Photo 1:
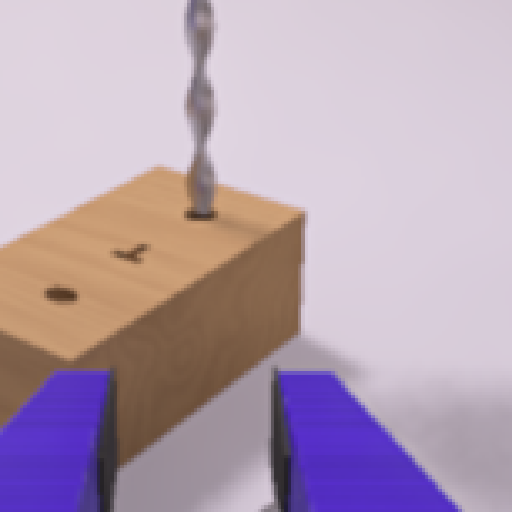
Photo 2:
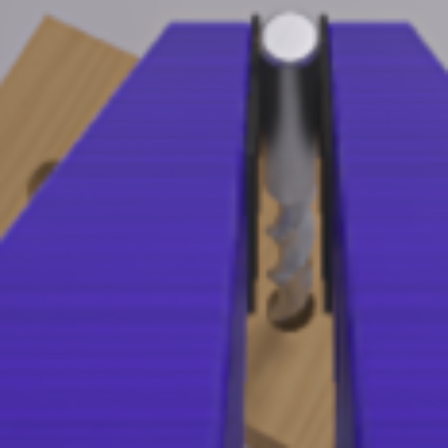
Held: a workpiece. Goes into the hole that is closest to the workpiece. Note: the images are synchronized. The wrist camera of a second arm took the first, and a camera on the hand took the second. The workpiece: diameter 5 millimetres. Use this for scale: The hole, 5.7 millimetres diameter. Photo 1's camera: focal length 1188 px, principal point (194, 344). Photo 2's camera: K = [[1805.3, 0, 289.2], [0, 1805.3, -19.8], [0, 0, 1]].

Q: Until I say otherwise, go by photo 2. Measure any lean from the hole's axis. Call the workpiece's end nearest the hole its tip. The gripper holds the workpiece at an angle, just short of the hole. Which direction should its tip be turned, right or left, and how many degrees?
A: Right, 11.6 degrees
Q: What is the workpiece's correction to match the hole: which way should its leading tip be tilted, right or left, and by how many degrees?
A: Right, 11.6 degrees
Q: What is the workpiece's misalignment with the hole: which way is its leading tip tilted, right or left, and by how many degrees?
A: Left, 11.6 degrees
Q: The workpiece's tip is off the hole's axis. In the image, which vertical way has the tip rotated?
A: Down
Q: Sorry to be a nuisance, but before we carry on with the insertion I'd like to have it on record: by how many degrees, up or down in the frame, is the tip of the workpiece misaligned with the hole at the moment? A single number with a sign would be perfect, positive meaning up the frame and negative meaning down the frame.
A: -1.7°
